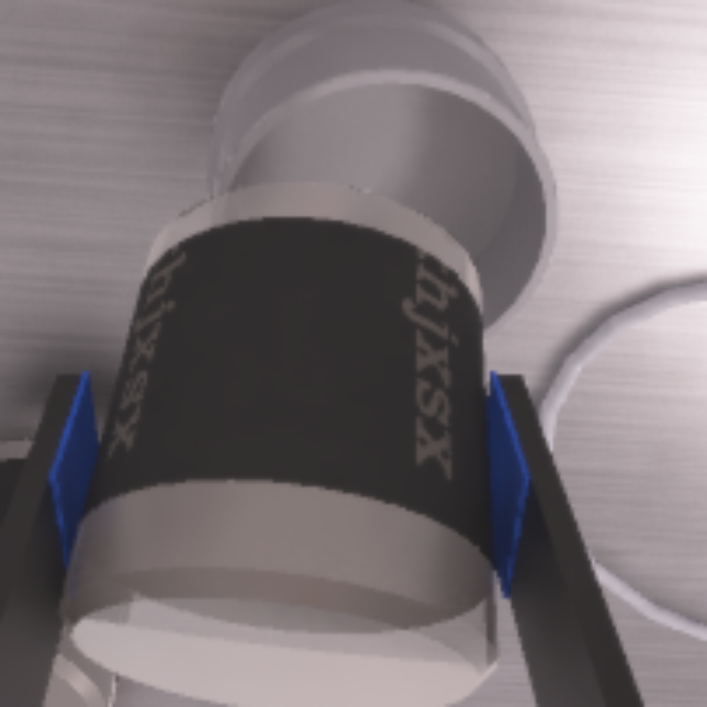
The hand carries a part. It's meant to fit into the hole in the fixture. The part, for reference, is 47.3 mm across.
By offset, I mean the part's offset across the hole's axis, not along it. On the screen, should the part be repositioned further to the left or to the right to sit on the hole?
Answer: It should be repositioned further to the right.

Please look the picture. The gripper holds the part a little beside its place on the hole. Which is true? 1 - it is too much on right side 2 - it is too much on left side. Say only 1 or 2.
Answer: 2

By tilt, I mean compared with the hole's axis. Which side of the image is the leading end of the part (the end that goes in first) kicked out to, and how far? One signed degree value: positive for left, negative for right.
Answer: -8°

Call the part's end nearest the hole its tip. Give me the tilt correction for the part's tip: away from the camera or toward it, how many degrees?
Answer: Away from the camera, 20°
